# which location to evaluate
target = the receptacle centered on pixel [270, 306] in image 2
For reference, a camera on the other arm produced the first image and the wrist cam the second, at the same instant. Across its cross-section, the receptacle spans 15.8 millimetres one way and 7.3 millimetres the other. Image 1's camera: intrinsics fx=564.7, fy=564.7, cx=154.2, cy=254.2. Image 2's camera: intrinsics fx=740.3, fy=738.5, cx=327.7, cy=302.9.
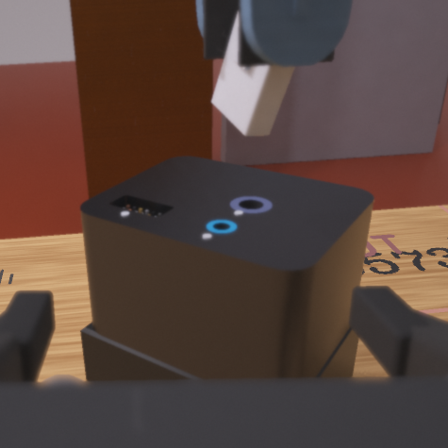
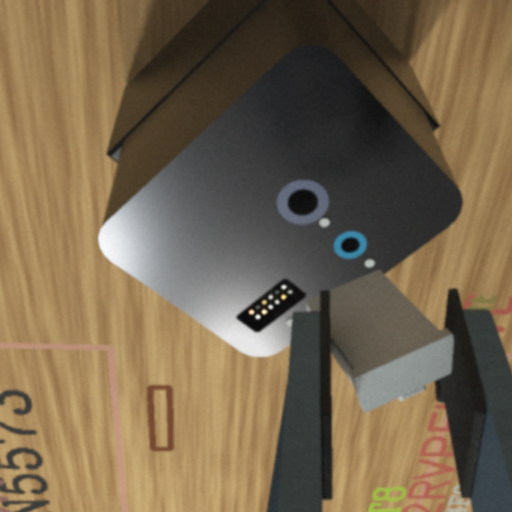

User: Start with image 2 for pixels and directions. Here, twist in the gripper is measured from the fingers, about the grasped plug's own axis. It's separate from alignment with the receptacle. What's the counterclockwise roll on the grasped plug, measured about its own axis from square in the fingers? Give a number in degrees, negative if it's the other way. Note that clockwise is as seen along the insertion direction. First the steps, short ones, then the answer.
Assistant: Across its tip, its midline runs from (308, 315) to (383, 282)
Square in the fingers, that would run from (307, 305) to (384, 292)
So it's rolled about 15° counterclockwise
Answer: 15
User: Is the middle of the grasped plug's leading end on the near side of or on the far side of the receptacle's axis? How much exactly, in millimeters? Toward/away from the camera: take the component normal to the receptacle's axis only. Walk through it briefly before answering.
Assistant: Image 2: tip at (346, 298), receptacle at (270, 306)
Image 1: tip at (239, 118), receptacle at (141, 205)
Let g be the gap along the axis, d the offset away from image 2's camera, and s the offset to the right in image 2
s ≈ 15.1 mm
In image 2 it looks -0.5 mm out along the axis: 0.64 g + 0.77 d - 0.06 s = -0.5
In image 1 it looks 17.8 mm out along the axis: 0.92 g - 0.1 d - 0.39 s = 17.8
Solving: g = 23.7 mm, d = -19.1 mm
Answer: near side, 19.1 mm
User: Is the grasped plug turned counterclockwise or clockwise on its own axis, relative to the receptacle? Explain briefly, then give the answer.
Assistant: Across its tip, its midline runs from (308, 315) to (383, 282)
Matched to the receptacle, that would run from (318, 328) to (374, 268)
So it's rolled about 28° clockwise
Answer: clockwise
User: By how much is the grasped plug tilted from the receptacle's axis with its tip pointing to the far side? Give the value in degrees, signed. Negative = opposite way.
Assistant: 10
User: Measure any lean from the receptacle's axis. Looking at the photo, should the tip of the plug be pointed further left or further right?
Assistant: It should be pointed further right.
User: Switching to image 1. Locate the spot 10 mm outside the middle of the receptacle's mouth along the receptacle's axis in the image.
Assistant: (139, 167)
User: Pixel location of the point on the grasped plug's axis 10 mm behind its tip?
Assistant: (253, 75)
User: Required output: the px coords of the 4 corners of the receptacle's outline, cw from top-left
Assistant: (107, 204), (125, 194), (175, 207), (158, 217)
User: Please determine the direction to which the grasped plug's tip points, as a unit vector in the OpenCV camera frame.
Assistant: [-0.21, 0.75, 0.63]
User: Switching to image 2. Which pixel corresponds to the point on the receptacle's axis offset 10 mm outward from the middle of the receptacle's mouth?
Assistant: (272, 336)
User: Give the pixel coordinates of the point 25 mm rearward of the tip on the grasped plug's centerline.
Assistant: (404, 369)
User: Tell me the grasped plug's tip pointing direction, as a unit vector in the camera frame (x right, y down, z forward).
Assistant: [-0.34, -0.44, 0.83]
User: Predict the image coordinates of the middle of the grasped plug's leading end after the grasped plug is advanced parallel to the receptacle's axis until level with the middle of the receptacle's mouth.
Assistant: (333, 227)
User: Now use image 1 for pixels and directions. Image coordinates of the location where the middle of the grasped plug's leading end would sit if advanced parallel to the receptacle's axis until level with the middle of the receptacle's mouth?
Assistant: (235, 217)
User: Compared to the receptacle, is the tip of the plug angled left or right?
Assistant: Left.
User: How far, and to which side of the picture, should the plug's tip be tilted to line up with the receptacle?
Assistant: 14° to the right
